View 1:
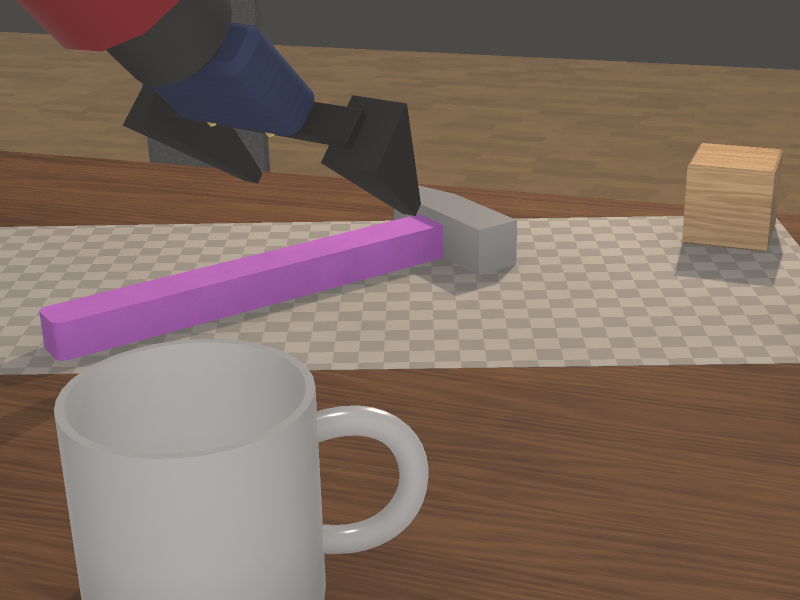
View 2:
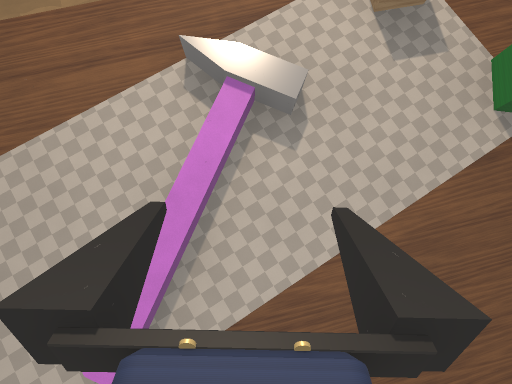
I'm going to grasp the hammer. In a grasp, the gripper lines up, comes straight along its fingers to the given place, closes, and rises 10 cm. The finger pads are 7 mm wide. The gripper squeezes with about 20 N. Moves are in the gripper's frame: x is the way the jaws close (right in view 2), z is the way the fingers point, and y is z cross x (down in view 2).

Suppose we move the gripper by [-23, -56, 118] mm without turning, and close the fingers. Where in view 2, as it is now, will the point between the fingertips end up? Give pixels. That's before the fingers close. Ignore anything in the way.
[225, 58]

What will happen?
A finger hits the hammer on the way in.

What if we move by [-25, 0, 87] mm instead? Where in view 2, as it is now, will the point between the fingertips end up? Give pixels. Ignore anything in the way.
[220, 141]

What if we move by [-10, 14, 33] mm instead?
[235, 194]

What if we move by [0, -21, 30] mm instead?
[251, 150]

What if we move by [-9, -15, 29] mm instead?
[235, 157]

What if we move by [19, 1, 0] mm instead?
[283, 210]

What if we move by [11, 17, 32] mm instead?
[266, 200]

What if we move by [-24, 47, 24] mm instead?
[214, 238]

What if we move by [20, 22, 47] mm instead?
[277, 193]
